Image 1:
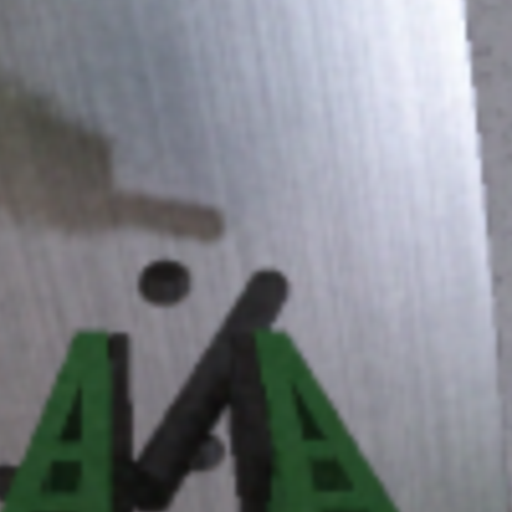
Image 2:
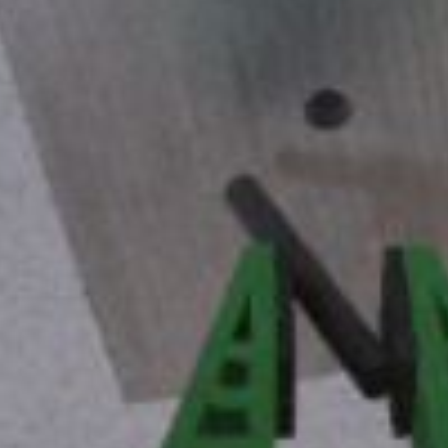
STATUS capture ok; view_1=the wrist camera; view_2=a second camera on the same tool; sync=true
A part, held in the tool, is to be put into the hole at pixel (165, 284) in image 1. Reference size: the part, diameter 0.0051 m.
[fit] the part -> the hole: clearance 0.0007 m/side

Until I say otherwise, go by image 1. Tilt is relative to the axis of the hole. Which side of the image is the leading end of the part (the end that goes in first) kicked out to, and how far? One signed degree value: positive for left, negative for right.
-22°
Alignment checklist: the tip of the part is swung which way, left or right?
right
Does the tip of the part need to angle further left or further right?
Further left
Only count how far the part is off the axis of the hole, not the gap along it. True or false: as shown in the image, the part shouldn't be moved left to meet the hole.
False
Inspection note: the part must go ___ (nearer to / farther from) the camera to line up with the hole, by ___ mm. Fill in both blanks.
Farther from, 3.8 mm
